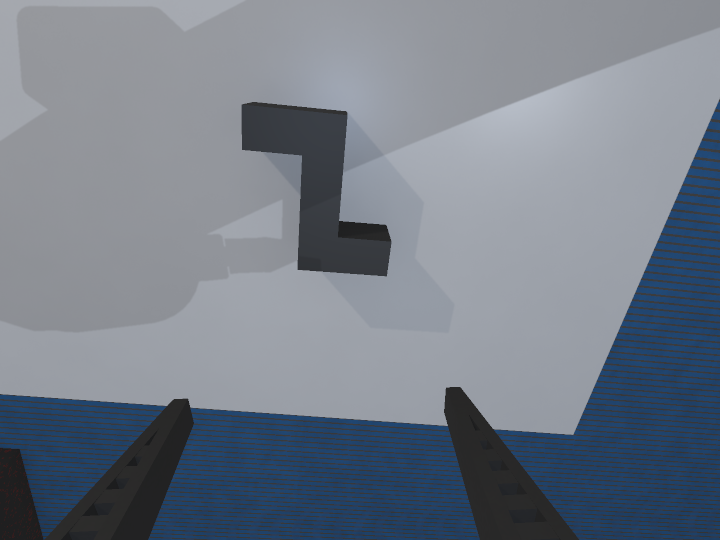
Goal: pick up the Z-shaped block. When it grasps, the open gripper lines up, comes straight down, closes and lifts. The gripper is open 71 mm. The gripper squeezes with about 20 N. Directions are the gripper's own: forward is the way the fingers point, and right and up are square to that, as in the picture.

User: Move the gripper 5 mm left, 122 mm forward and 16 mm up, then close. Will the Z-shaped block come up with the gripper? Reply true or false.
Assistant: true

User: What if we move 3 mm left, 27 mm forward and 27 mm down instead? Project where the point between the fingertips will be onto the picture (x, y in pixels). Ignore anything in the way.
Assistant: [320, 411]

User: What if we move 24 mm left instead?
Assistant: [232, 409]

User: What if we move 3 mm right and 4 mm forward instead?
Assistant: [328, 394]

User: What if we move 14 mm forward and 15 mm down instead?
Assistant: [324, 411]

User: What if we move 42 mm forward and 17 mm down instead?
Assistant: [327, 365]

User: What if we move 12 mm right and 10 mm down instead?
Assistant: [362, 430]

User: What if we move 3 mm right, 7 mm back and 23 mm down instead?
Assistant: [334, 483]

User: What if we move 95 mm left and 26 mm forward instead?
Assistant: [34, 363]
